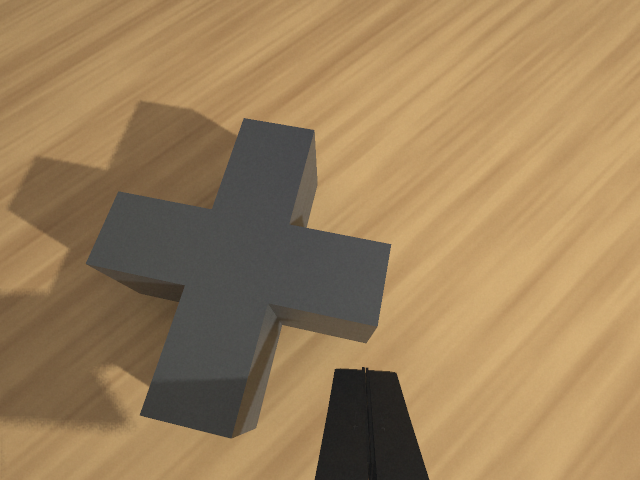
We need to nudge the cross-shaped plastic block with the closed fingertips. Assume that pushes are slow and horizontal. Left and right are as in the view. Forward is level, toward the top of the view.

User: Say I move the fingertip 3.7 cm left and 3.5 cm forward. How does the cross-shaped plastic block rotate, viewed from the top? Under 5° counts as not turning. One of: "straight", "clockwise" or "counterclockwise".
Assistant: straight

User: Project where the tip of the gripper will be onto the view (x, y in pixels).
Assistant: (229, 250)
